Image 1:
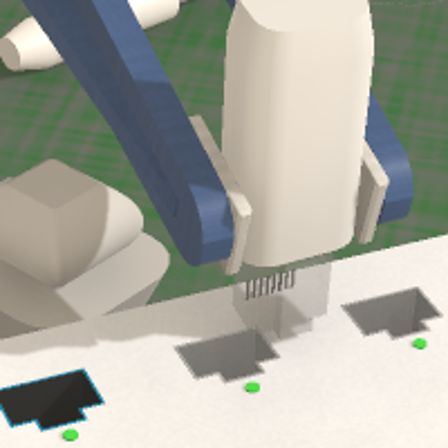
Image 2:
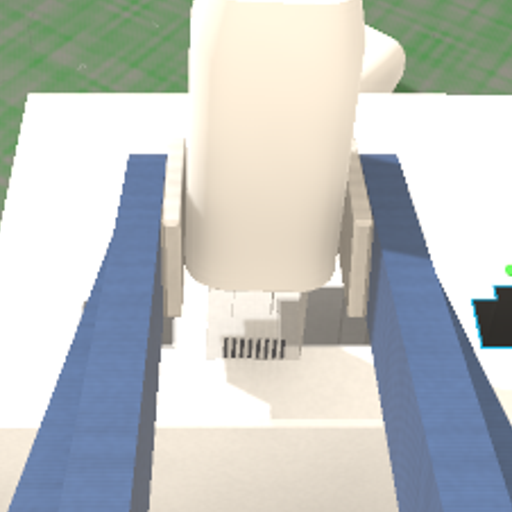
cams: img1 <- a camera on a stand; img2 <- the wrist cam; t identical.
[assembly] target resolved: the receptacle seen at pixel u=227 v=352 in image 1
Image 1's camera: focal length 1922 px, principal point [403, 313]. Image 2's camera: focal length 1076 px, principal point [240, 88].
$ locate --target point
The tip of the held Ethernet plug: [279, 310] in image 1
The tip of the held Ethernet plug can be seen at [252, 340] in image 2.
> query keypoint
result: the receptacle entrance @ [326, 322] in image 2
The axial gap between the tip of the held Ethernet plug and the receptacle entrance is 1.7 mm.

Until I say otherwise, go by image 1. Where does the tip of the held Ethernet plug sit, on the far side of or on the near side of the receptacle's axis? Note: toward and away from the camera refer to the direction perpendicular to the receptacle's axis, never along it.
far side

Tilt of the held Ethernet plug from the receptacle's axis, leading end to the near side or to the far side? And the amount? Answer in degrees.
far side, 6°

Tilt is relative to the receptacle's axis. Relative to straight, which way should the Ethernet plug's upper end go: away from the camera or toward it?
Its upper end should go away from the camera.

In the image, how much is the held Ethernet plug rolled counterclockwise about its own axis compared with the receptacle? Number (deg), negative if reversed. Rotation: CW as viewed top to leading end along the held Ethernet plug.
0

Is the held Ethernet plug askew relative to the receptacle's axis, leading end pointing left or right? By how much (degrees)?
left, 1°

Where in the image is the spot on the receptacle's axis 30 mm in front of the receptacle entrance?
[234, 170]

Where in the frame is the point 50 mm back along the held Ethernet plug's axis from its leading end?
[302, 17]

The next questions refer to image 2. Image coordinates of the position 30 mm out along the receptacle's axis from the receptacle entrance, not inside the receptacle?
[344, 159]

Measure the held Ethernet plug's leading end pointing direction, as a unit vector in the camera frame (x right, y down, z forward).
[-0.05, 0.82, 0.58]

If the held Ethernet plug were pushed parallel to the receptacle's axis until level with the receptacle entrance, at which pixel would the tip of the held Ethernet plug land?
[252, 348]

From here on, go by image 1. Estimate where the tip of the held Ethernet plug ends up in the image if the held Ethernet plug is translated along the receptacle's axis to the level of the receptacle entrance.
[278, 320]

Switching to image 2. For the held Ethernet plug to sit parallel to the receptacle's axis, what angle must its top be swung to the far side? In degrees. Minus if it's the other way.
-6
